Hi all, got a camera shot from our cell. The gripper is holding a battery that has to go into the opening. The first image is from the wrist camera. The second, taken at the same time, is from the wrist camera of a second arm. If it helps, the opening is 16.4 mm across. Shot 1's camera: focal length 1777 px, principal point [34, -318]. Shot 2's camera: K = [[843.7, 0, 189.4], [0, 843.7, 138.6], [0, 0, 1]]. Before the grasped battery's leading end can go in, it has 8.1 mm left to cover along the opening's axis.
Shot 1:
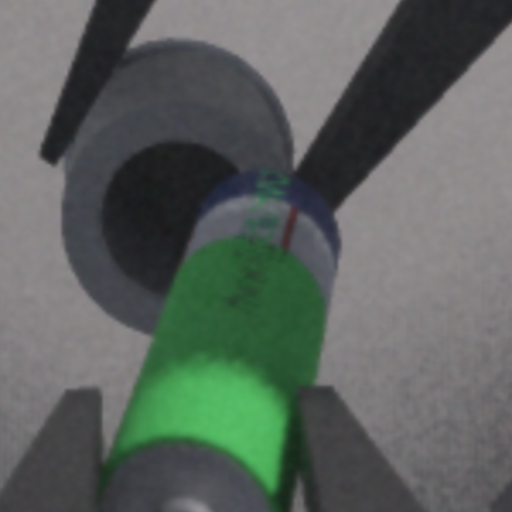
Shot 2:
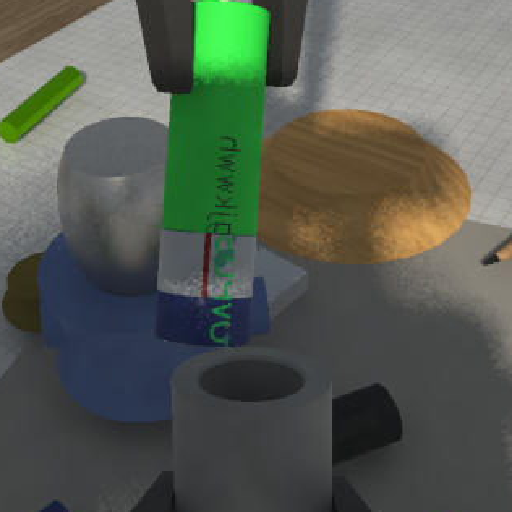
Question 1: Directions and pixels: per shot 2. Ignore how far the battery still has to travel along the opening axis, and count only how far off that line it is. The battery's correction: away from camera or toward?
Away from the camera.
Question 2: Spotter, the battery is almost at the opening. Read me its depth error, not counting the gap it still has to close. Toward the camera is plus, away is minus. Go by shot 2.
+5.0 mm
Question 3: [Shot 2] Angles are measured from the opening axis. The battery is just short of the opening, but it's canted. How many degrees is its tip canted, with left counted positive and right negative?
+5°
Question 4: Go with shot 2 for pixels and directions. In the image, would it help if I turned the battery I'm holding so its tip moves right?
Yes
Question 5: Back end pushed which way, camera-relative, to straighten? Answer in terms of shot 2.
Toward the camera.
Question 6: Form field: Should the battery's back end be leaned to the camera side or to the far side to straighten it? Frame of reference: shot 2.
The back end should be leaned 12° to the camera side.
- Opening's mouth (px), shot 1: [178, 220]
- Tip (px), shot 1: [268, 236]
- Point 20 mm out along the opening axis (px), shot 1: [179, 281]
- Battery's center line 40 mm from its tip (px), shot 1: [207, 453]
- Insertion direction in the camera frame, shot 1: [0.08, 0.02, 1.00]
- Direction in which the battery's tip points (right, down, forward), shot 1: [0.25, -0.12, 0.96]
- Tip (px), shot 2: [201, 339]
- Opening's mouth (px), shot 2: [250, 376]
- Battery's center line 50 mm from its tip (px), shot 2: [223, 9]
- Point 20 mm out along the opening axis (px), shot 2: [249, 252]
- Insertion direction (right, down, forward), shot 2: [0.02, 0.99, 0.13]
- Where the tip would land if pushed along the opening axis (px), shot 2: [202, 391]
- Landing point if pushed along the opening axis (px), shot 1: [264, 213]
